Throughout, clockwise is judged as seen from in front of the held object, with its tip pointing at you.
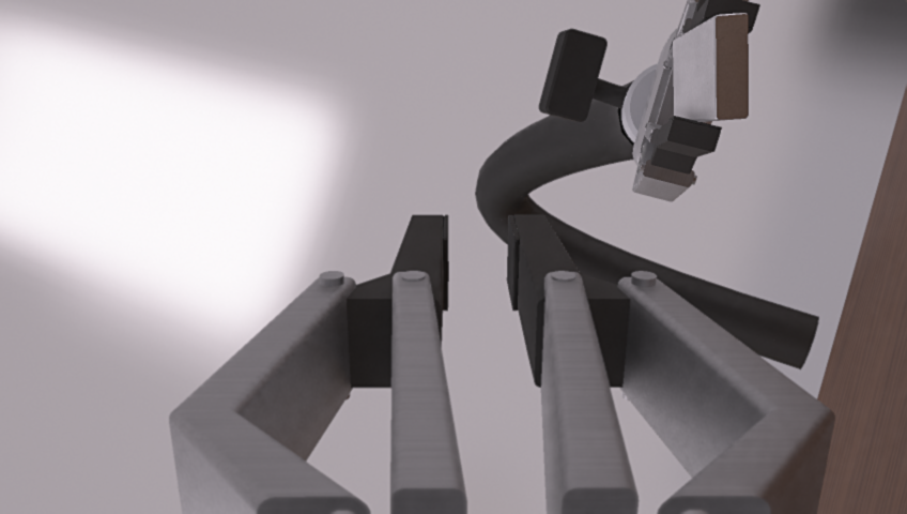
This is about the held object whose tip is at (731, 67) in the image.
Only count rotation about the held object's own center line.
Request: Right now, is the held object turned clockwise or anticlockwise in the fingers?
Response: Anticlockwise

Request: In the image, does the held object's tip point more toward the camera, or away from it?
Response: Toward
